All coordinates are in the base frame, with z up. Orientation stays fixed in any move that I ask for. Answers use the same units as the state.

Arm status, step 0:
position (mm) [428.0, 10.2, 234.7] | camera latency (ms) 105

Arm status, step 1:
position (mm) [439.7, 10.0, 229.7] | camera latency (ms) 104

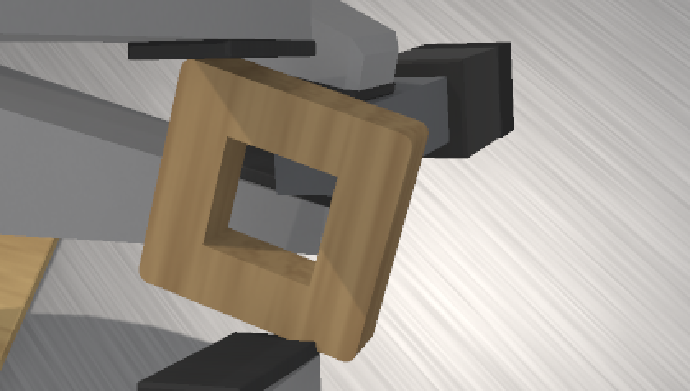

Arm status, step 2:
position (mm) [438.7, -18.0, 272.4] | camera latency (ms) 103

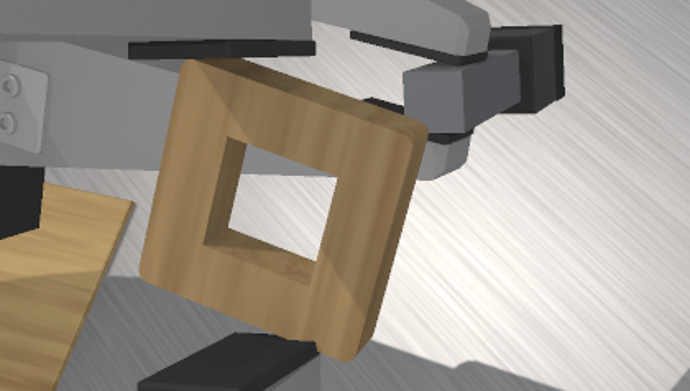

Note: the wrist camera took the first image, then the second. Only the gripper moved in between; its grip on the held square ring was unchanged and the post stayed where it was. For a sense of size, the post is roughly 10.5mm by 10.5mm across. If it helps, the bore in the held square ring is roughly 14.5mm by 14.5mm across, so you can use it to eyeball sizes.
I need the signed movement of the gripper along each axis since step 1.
[-1.0, -28.0, 42.7]
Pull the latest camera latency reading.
103 ms
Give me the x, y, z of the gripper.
[438.7, -18.0, 272.4]
